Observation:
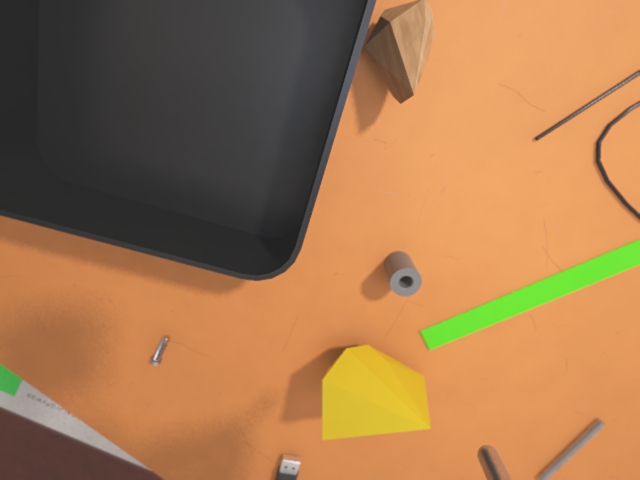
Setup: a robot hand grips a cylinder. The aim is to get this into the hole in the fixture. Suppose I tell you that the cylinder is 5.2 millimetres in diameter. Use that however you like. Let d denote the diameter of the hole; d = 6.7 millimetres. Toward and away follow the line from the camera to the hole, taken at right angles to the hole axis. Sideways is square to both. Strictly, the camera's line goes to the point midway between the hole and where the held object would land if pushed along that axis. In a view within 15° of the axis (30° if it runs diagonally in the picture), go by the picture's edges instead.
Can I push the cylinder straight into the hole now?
No. Swing the cylinder's back end 2° away from the camera, pivoting on its leading end. Shift the cylinder 0.9 mm left. Then push it straight in.
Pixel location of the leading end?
(484, 447)
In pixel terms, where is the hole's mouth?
(405, 282)
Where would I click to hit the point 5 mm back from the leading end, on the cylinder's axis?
(492, 466)
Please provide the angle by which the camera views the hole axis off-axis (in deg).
30
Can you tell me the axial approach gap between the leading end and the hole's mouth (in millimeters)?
89.1
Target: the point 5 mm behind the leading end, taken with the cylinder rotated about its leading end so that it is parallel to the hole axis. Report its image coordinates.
(493, 467)
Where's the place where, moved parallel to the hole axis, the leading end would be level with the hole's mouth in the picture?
(407, 281)
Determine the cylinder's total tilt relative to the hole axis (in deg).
2
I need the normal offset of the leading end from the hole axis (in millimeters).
0.9
